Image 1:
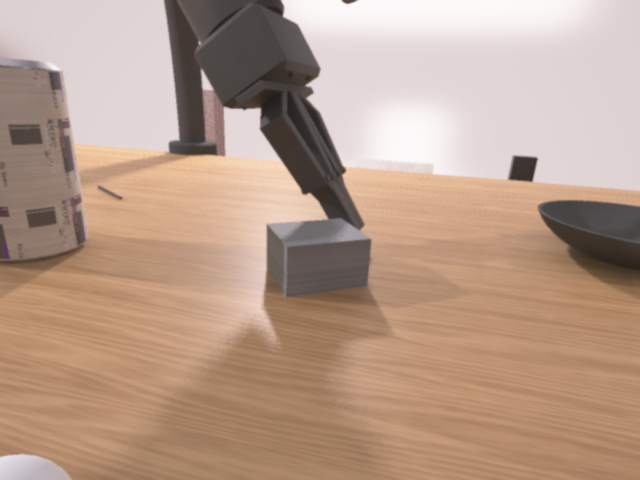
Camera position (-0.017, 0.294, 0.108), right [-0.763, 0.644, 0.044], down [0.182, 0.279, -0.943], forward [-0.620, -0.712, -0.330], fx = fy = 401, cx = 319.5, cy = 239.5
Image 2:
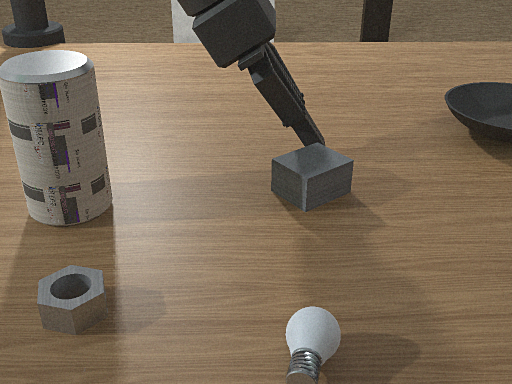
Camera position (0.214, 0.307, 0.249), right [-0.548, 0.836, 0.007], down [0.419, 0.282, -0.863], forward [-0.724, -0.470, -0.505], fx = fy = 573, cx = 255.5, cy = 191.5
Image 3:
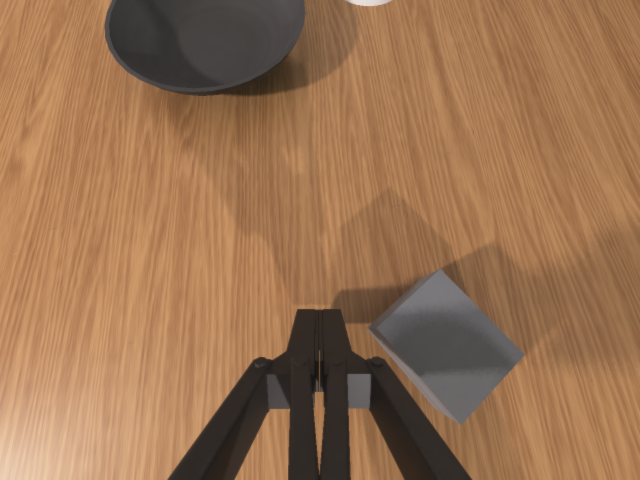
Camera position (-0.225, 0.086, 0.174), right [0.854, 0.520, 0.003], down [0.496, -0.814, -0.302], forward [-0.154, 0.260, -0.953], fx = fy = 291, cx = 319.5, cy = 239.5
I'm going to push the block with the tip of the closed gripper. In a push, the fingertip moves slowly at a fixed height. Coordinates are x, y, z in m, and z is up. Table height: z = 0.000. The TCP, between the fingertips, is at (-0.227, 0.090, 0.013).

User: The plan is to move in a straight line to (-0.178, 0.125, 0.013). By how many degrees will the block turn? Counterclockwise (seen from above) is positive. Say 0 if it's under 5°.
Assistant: -31

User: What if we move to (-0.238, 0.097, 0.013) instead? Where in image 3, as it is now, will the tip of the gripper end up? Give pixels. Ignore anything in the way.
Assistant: (308, 301)

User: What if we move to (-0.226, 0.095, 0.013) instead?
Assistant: (326, 315)

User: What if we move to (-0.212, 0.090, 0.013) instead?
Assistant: (343, 337)
